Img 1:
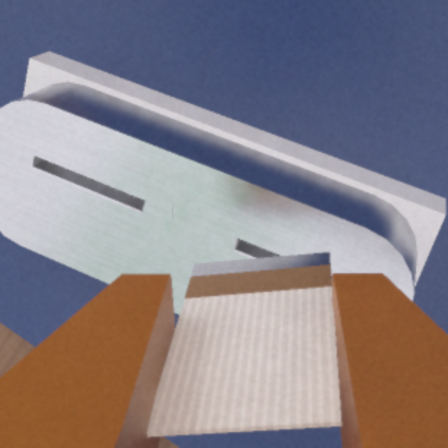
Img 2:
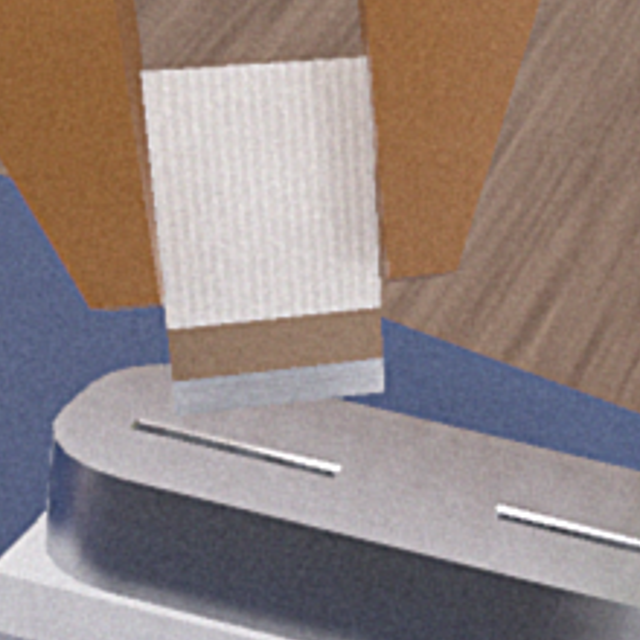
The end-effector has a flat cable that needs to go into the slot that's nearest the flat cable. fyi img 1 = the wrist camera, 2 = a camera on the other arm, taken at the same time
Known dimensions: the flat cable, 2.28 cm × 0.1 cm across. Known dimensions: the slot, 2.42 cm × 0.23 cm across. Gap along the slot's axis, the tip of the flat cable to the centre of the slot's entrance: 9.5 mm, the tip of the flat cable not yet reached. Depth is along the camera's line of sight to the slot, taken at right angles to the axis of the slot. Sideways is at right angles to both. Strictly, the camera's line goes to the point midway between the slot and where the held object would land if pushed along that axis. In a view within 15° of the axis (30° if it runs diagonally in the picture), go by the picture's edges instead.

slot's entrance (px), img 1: (297, 270)
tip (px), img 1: (261, 260)
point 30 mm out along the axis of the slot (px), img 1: (253, 376)
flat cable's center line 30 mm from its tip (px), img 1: (246, 385)
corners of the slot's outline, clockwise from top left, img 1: (238, 239), (363, 290), (359, 301), (234, 250)
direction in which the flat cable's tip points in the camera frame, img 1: [0.09, -0.29, 0.95]
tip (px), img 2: (281, 401)
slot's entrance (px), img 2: (234, 447)
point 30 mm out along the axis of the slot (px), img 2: (267, 202)
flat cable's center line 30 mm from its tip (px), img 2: (261, 134)
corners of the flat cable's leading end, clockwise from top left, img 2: (175, 412), (382, 387), (384, 391), (176, 416)
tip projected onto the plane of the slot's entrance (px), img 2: (270, 478)
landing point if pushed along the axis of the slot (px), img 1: (275, 235)
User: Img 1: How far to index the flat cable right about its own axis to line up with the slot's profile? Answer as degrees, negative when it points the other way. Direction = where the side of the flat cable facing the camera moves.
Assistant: 24
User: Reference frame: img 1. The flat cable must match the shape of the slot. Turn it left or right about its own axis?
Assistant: right
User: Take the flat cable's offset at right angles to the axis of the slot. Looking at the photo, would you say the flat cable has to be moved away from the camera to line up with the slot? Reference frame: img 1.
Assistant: Yes
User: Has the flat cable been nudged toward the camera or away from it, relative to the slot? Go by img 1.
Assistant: Toward it
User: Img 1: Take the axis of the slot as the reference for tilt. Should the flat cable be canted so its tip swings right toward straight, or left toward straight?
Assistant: Right
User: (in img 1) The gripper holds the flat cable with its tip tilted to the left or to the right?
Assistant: The tip is tilted to the left.
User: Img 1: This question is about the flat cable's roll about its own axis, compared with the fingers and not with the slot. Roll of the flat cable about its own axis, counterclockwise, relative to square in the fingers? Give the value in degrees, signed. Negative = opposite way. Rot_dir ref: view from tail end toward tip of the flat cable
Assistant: 7
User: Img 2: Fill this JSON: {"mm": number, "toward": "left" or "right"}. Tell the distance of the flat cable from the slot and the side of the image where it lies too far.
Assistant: {"mm": 4.4, "toward": "right"}
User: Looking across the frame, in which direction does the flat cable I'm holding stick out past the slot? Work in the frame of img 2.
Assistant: To the right.
